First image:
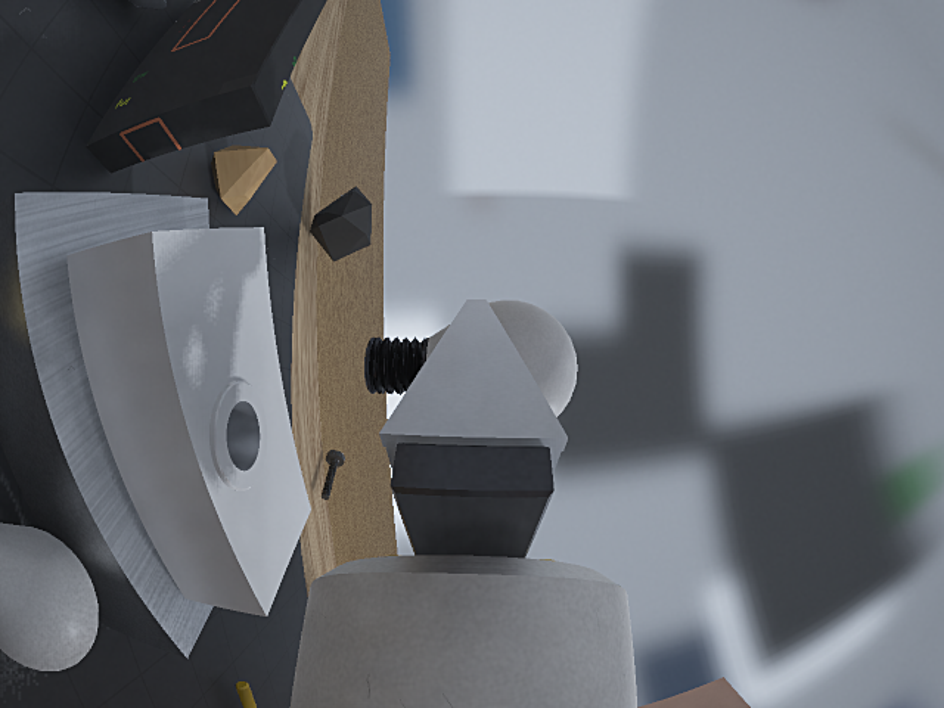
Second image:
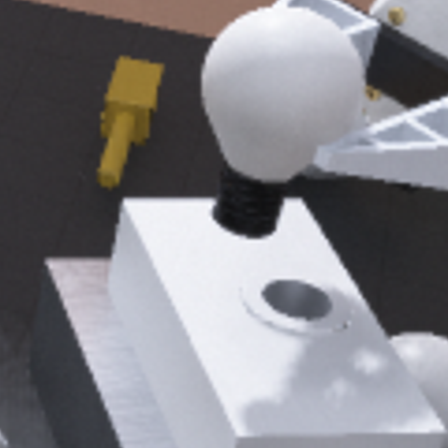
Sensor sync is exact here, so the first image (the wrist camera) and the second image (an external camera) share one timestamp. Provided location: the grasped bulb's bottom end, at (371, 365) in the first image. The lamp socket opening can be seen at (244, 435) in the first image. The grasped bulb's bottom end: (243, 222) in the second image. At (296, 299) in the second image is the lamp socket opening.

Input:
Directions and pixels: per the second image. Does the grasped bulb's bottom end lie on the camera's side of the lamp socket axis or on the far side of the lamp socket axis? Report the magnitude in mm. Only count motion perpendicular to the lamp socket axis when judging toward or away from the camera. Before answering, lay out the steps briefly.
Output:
The second image: leading end at (243, 222), lamp socket at (296, 299)
The first image: leading end at (371, 365), lamp socket at (244, 435)
Let g be the gap along the axis, d the offset away from the second image's camera, and s the offset to the right in the second image
s ≈ -17.4 mm
In the second image it looks 15.5 mm out along the axis: 0.84 g + 0.55 d + 0.01 s = 15.5
In the first image it looks -20.8 mm across the axis (down is positive): 1.0 d + 0.06 s = -20.8
Solving: g = 31.6 mm, d = -19.8 mm
So: camera's side, 19.8 mm
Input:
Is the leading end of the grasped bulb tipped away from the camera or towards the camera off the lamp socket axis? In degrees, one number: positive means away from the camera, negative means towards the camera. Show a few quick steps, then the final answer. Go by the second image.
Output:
If it were straight, the grasped bulb would be seen about 58° from end-on
It's seen about 62° from end-on
Its rear end leans 62 - 58 = 4° away from the camera, so its leading end points towards the camera
So: -4
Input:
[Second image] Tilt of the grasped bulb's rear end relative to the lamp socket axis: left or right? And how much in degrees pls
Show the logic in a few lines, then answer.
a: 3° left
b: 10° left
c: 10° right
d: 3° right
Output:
Leading end at (243, 222)
50 mm back along its center line: (293, 46)
If it were straight, that would be at (280, 48)
The difference has a component of 11.6 px right
At about 4.29 px/mm, that's 11.6 / 4.29 = 2.7 mm
Its rear end leans asin(2.7 / 50) = 3° that way, so its leading end points left
So: d
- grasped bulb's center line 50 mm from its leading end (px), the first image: (546, 369)
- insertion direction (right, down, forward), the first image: [-1.00, 0.03, -0.03]
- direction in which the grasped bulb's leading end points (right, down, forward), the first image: [-1.00, -0.02, 0.03]
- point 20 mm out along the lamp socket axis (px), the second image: (311, 237)
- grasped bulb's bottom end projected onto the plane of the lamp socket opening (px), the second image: (220, 324)
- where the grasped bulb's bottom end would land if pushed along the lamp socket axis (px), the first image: (272, 368)
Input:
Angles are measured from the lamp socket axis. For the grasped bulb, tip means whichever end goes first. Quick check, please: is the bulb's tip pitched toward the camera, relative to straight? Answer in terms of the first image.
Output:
No
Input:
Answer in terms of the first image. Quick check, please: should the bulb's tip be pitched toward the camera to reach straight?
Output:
Yes
